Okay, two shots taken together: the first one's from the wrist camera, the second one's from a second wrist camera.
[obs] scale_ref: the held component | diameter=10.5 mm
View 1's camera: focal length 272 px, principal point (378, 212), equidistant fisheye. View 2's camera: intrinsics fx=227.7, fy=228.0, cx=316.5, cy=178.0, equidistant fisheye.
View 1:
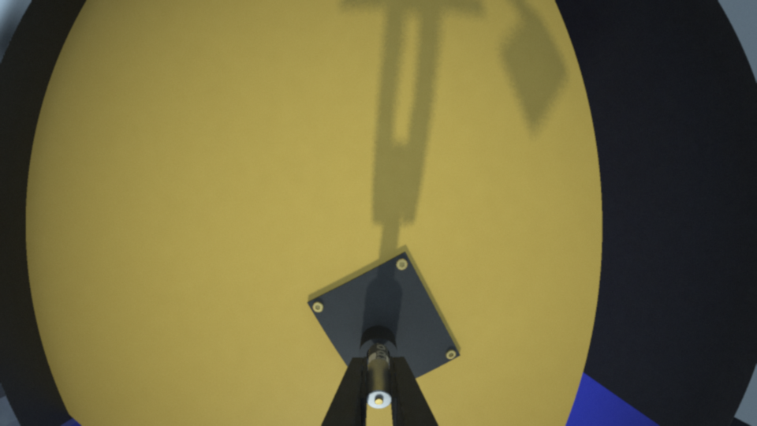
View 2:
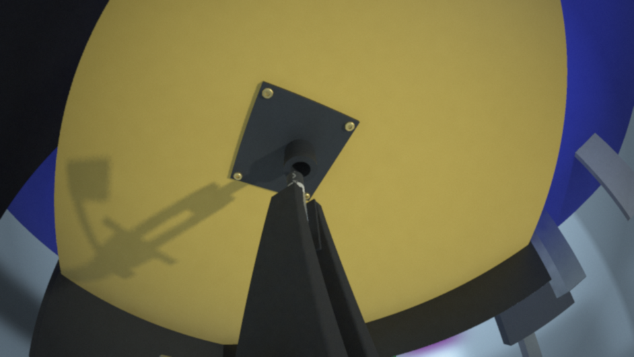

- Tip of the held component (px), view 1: (378, 351)
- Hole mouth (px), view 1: (378, 355)
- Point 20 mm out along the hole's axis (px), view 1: (378, 372)
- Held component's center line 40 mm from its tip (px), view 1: (378, 394)
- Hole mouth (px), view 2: (300, 169)
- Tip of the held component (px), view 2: (294, 177)
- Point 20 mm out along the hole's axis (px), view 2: (301, 191)
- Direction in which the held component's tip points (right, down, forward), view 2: [-0.12, -0.63, 0.77]
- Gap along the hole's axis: 4.1 mm
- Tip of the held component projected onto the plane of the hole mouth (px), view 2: (294, 173)
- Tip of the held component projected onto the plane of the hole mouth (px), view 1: (378, 347)

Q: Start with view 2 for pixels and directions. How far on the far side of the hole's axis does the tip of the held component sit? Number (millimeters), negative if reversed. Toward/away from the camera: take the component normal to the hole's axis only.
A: 2.9

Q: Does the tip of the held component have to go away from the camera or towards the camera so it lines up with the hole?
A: Towards

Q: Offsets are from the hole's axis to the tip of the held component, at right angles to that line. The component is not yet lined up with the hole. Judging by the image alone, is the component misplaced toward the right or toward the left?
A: Toward the left

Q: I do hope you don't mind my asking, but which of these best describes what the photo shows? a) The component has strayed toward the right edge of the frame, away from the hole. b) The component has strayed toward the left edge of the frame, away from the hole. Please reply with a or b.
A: b

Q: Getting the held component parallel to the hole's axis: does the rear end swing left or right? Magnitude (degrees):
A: Left, 2°

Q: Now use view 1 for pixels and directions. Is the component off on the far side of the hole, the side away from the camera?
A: No

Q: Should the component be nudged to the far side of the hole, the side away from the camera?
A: Yes

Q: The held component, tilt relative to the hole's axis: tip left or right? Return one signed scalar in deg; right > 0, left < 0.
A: 0
